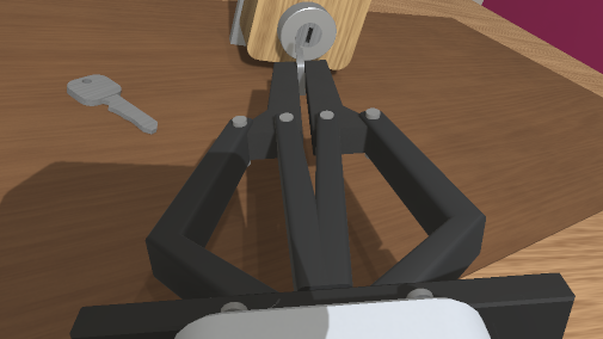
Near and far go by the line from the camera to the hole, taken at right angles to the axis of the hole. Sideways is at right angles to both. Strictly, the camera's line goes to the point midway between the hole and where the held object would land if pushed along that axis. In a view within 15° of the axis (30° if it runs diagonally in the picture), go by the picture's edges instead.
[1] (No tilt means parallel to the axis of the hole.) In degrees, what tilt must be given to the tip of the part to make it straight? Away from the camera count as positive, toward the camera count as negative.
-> -8°

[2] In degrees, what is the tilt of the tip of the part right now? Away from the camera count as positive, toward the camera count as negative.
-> +8°

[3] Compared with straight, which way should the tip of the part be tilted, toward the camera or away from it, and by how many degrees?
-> Toward the camera, 8°

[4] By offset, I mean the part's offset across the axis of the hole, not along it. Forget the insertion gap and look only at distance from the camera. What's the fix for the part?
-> Move it away from the camera.

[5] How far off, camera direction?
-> 6 mm too close to the camera.

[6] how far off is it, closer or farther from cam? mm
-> closer, 6 mm

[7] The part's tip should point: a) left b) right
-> a

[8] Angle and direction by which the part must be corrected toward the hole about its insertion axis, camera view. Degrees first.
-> 17° clockwise

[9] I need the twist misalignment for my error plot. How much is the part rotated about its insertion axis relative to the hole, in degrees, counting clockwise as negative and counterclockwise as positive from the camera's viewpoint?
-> 17°

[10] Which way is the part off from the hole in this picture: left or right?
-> left

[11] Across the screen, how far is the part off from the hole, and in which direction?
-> 6 mm to the left

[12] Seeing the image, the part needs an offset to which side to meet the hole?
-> The right
